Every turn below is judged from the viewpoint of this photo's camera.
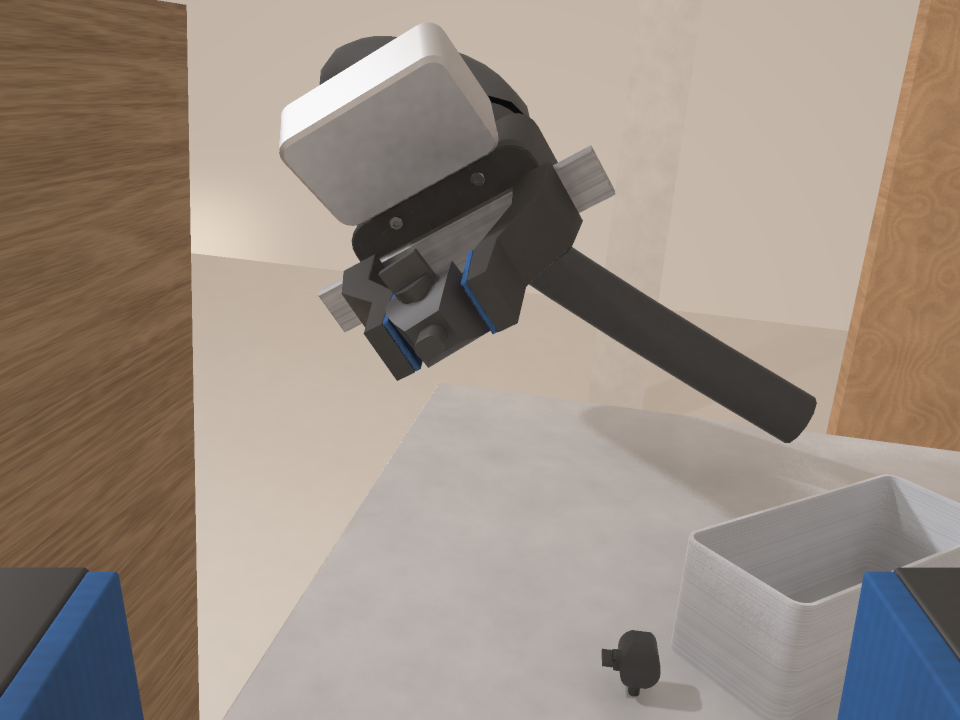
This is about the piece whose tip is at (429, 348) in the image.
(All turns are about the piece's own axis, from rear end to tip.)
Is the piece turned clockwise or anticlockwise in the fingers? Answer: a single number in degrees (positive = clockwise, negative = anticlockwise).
-5

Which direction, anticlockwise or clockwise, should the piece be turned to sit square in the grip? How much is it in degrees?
clockwise, 5°
